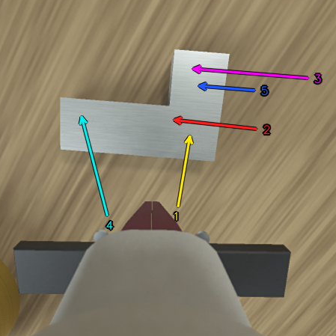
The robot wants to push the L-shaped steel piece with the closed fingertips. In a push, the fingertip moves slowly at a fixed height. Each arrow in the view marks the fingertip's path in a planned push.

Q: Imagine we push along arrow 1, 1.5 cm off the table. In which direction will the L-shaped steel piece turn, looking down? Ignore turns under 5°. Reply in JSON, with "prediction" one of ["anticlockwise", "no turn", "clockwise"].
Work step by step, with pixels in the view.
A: The push goes from (178, 206) to (189, 136).
In the view, it goes mostly up.
The center of mass is at (153, 118).
The push's line passes right of the center of mass.
Pushing up, right of the center of mass, turns it counterclockwise.
Answer: {"prediction": "anticlockwise"}
